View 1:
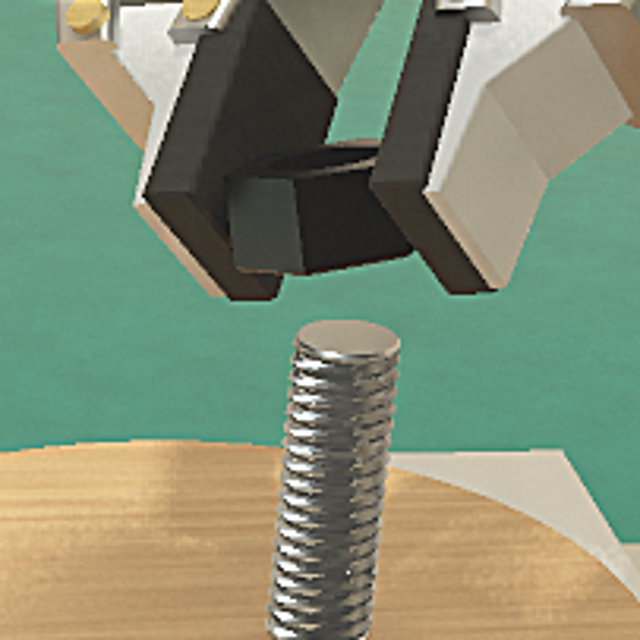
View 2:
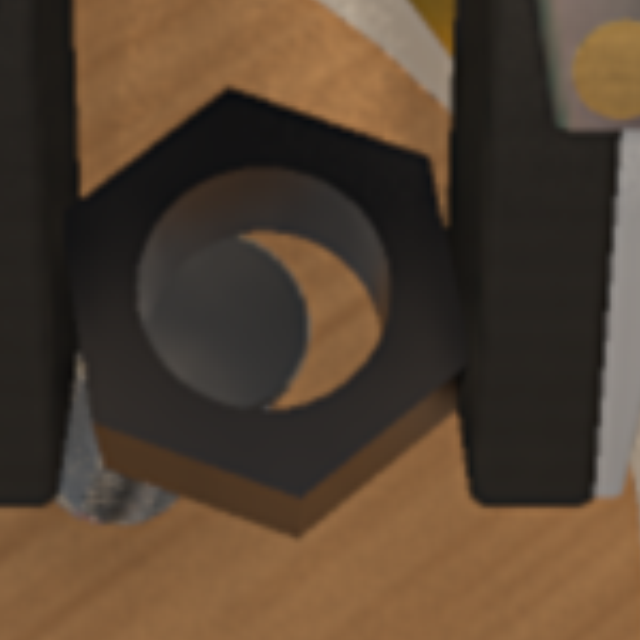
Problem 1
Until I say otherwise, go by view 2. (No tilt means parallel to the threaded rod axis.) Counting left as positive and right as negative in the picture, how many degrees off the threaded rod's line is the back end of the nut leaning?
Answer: 14°
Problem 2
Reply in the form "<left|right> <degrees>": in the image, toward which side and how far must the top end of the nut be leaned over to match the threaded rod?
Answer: right 14
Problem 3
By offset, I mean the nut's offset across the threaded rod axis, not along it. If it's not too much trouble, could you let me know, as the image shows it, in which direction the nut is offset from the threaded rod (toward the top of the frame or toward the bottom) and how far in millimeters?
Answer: Toward the bottom of the frame, 4.3 mm
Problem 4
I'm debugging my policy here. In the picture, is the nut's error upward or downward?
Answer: Downward
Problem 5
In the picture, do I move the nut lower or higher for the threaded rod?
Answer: Move it higher in the picture.
